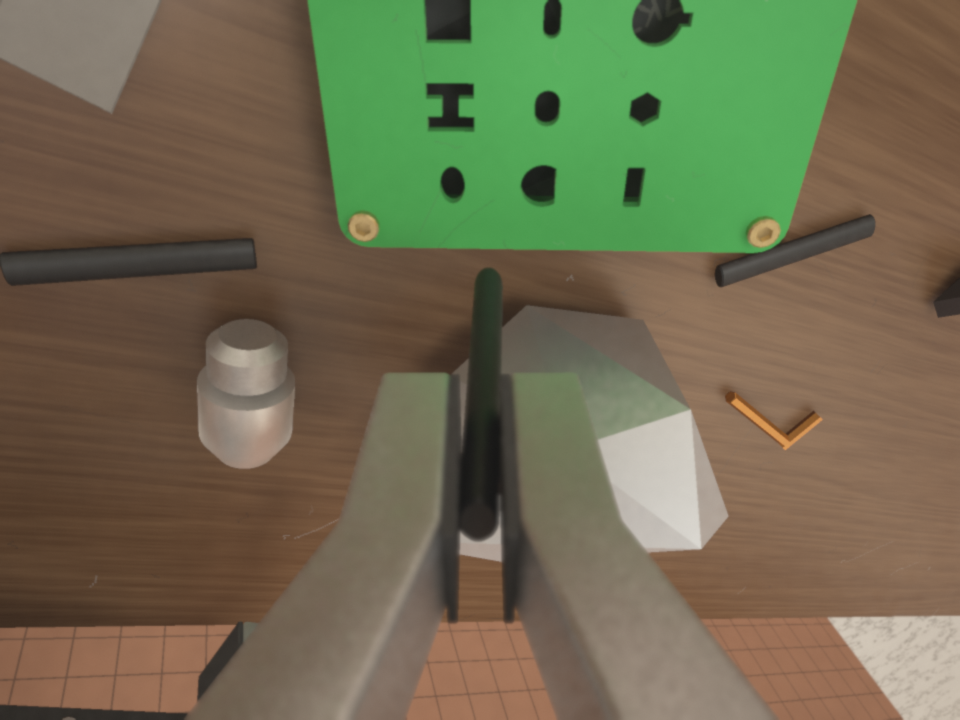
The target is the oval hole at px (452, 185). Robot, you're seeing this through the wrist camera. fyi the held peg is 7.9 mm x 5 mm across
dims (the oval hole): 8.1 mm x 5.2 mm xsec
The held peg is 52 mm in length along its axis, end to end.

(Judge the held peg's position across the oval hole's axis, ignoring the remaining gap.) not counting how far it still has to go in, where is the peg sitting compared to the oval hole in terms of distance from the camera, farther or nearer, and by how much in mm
farther, 4 mm
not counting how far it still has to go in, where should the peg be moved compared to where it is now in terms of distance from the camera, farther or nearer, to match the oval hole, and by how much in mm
nearer, 4 mm
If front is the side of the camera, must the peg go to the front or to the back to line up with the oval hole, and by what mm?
To the front, 4 mm.
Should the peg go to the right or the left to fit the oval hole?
It should go to the left.
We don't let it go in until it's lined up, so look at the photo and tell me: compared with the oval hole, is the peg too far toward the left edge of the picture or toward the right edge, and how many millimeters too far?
Toward the right edge, 9 mm
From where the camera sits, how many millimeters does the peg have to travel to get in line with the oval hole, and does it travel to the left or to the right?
9 mm, to the left
